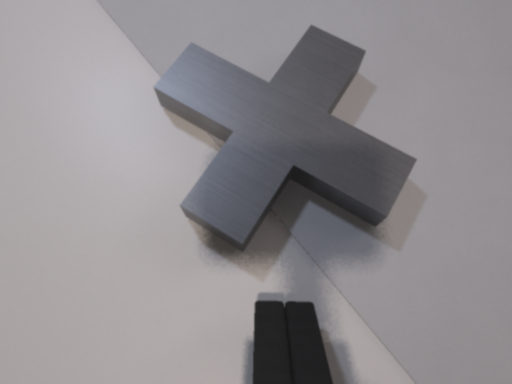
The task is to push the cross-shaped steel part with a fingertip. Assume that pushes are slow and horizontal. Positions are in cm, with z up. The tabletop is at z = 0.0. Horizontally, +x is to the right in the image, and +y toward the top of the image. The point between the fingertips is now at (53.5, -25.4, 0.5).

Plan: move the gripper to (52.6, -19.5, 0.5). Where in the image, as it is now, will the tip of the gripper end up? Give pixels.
(257, 156)

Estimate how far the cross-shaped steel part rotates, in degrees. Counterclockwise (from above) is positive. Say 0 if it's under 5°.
-22
